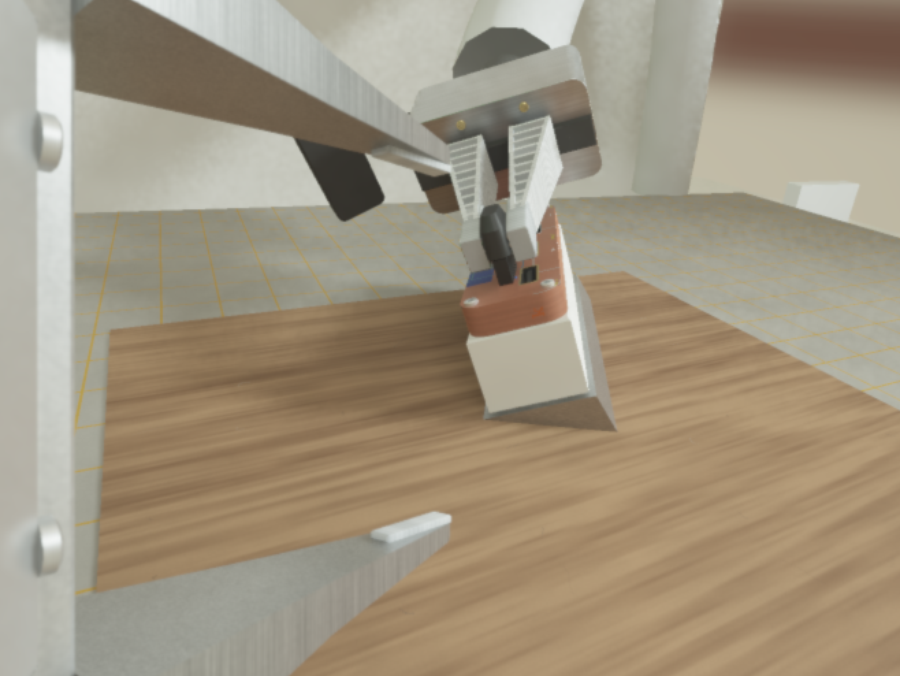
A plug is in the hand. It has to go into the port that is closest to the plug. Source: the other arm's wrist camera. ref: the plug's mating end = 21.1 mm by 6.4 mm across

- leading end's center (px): (508, 275)
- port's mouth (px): (529, 274)
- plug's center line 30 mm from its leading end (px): (489, 211)
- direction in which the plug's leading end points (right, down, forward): [0.27, 0.86, 0.44]
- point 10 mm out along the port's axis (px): (523, 253)
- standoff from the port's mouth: 2.0 mm
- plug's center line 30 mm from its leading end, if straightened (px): (490, 210)
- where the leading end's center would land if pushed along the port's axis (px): (509, 280)

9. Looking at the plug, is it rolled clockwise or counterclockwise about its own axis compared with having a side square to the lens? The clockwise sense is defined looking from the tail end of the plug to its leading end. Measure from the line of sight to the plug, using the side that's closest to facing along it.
clockwise
